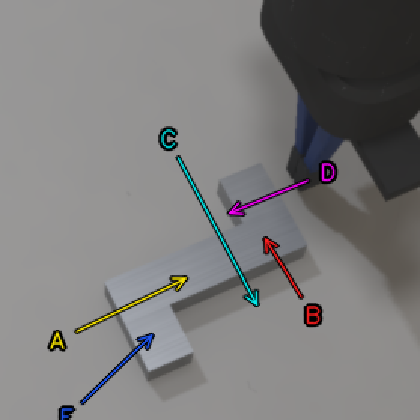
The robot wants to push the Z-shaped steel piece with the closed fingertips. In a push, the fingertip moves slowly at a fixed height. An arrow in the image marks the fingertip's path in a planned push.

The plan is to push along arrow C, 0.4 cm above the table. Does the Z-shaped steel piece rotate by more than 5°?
Yes

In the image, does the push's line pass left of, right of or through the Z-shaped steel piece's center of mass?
Right of it

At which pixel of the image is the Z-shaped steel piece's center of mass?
[205, 269]

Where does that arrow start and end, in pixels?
From [178, 157] to [256, 304]
